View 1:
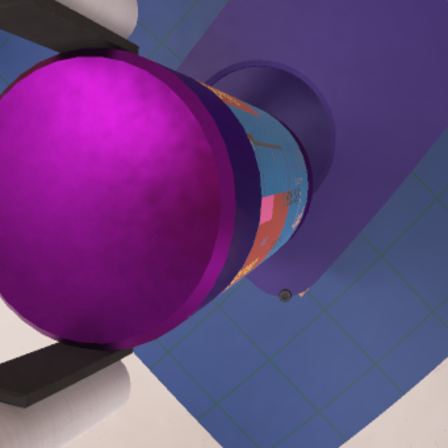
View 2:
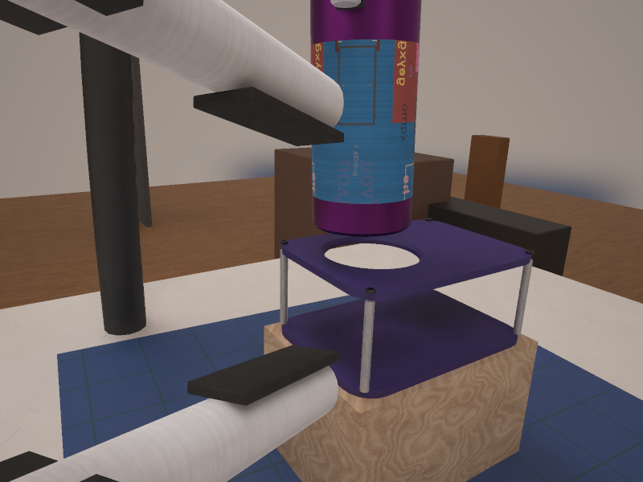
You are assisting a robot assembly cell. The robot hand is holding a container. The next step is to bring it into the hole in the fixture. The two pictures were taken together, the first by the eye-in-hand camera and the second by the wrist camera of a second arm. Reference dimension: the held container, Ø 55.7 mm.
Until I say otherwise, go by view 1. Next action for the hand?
Swing the container's tail end 2° right, pivoting on its leading end. Move the container 0.004 m right and 0.017 m toward the top of the picture. Then slide it straight in.
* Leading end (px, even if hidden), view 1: (238, 183)
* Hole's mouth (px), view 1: (257, 138)
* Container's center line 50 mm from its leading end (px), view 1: (196, 188)
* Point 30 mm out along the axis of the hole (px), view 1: (243, 134)
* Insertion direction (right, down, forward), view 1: [0.40, -0.05, 0.91]
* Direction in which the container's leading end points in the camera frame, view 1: [0.44, -0.04, 0.90]
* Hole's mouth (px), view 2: (371, 251)
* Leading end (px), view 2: (361, 224)
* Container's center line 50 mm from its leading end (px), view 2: (363, 135)
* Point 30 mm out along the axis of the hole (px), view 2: (374, 203)
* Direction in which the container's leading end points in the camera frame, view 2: [0.01, 0.96, 0.28]
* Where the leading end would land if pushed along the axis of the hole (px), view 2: (359, 259)
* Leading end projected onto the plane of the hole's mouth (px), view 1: (248, 181)
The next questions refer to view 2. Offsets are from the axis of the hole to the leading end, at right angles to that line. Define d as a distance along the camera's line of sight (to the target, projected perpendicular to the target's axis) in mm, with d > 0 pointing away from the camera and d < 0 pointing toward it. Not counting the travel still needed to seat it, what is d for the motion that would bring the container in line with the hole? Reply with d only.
16
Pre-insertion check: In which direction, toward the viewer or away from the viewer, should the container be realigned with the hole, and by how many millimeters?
Away from the viewer, 16 mm
